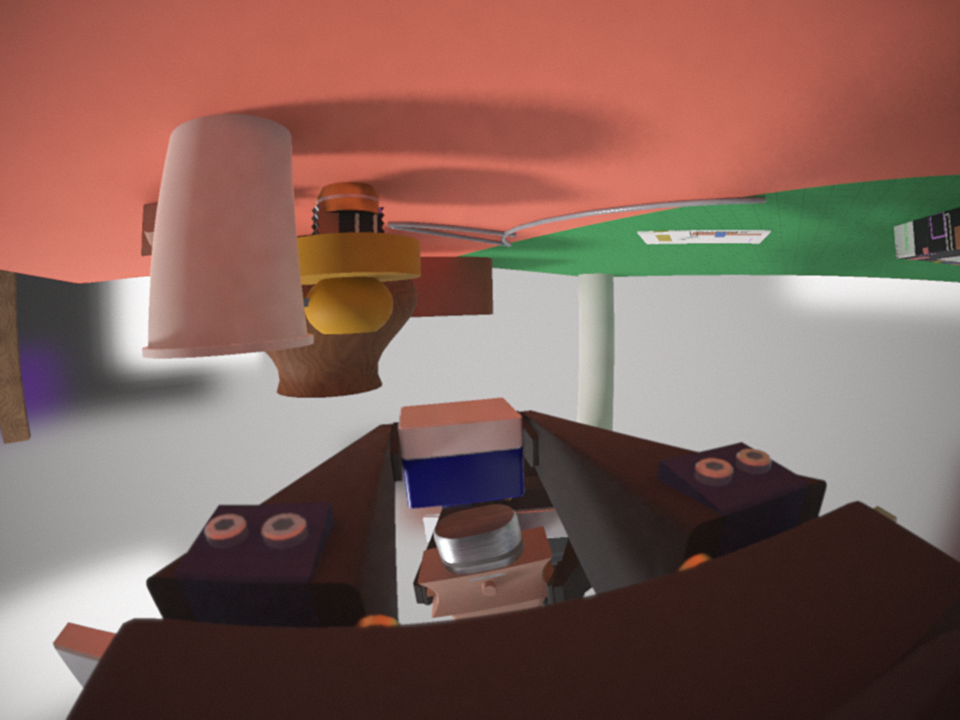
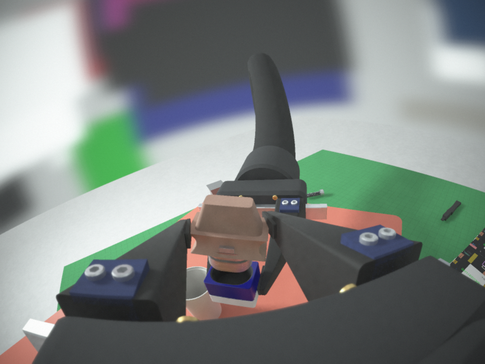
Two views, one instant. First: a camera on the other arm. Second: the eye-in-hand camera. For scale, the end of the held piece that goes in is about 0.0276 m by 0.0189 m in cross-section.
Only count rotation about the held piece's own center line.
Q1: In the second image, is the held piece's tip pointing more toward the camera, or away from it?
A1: away
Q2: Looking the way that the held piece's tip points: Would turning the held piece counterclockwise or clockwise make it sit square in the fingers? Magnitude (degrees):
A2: counterclockwise, 18 degrees
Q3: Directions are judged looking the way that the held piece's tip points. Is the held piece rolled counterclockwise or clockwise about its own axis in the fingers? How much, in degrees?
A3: clockwise, 18 degrees
